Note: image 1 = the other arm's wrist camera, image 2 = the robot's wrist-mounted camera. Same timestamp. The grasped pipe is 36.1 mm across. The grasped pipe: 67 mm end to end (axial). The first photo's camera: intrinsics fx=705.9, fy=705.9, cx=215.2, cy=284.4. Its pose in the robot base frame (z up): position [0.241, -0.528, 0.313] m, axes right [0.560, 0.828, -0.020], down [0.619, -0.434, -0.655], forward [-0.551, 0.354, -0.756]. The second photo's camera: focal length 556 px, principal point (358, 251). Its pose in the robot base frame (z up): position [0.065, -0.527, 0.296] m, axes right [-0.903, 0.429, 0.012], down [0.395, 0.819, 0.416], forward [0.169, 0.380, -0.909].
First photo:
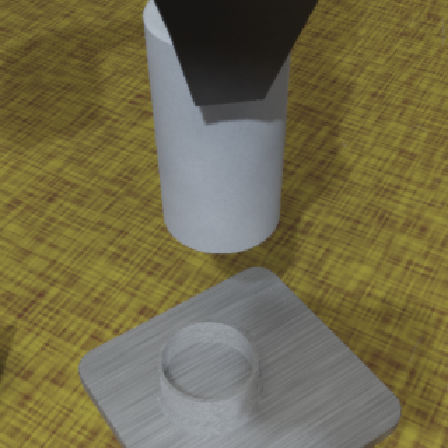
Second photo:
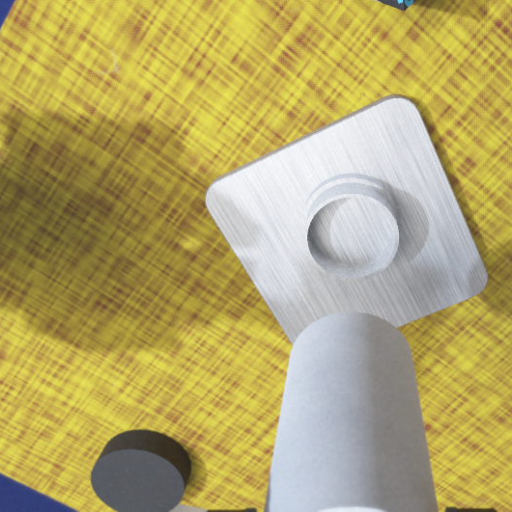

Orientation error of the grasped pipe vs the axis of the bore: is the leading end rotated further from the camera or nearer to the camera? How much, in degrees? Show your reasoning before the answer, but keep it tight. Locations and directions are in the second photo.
Leading end at (351, 364)
30 mm back along its center line: (351, 438)
If it were straight, that would be at (351, 438)
The difference has a component of 0.0 px further from the camera
At about 3.15 px/mm, that's 0.0 / 3.15 = 0.0 mm
Its tail end leans asin(0.0 / 30) = 0° that way
Answer: 0 degrees
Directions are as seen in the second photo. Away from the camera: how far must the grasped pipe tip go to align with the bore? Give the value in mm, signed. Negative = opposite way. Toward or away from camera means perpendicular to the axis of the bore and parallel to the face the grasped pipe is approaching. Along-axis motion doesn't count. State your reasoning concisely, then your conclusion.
The second photo: leading end at (351, 364), bore at (351, 239)
The first photo: leading end at (221, 211), bore at (207, 358)
Let g be the gap along the axis, d the offset away from the second photo's camera, and s the offset to the right in the second photo
s ≈ 0.0 mm
In the second photo it looks 36.8 mm out along the axis: 0.4 g + 0.92 d = 36.8
In the first photo it looks 45.2 mm out along the axis: 0.57 g + 0.08 d + 0.82 s = 45.2
Solving: g = 78.5 mm, d = 5.9 mm
Answer: -5.9
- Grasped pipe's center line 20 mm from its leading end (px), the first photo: (220, 160)
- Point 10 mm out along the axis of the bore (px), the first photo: (207, 343)
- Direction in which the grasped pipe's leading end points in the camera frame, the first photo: [0.02, 0.65, 0.76]
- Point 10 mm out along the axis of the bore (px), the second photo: (351, 248)
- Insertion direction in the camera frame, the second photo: [-0.01, -0.42, 0.91]
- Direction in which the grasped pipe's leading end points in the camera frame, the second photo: [-0.01, -0.42, 0.91]
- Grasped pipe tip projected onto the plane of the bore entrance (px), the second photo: (351, 253)
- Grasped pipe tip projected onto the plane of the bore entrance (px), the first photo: (224, 356)
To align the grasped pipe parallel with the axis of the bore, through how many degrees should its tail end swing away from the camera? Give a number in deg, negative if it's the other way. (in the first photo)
0
